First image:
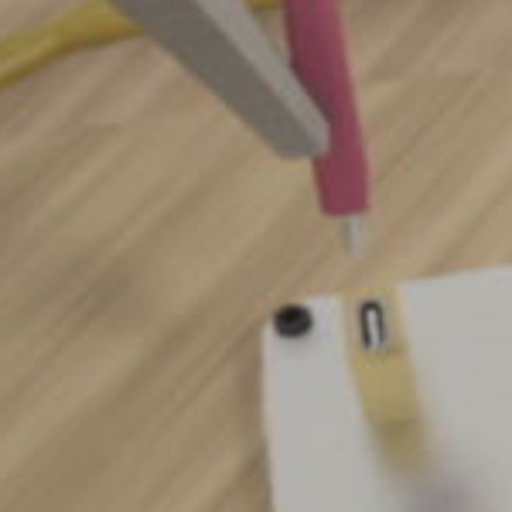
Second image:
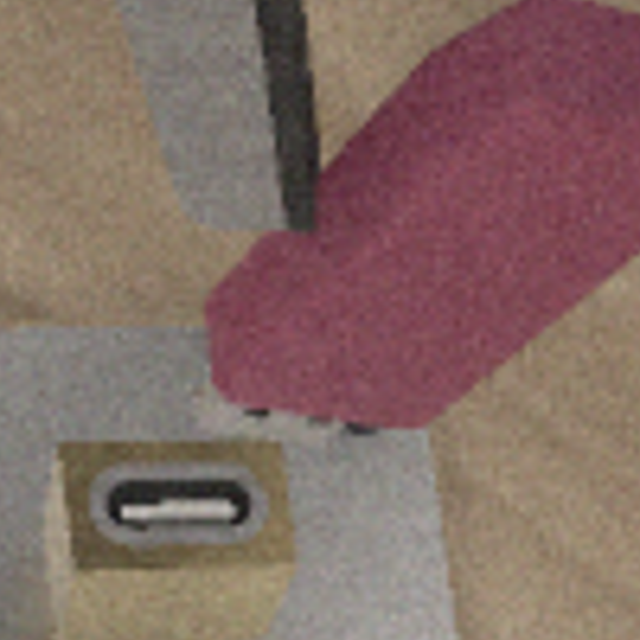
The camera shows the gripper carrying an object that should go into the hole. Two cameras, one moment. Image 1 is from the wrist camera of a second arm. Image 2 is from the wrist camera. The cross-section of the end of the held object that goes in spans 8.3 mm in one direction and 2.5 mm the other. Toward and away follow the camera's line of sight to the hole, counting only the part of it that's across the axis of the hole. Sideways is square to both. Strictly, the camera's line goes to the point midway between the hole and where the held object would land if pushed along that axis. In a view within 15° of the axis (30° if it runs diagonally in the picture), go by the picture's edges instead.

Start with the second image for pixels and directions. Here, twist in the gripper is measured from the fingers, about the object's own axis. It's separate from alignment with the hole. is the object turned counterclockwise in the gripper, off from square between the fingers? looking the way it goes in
yes
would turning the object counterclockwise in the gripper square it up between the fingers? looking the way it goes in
no
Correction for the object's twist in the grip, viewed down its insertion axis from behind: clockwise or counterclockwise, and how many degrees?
Clockwise 6°
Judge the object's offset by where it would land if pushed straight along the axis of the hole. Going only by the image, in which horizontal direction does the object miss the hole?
Rightward
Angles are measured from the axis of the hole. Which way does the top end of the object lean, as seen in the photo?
Right
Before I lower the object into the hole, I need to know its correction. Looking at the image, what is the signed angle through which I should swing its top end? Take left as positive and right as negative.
15°
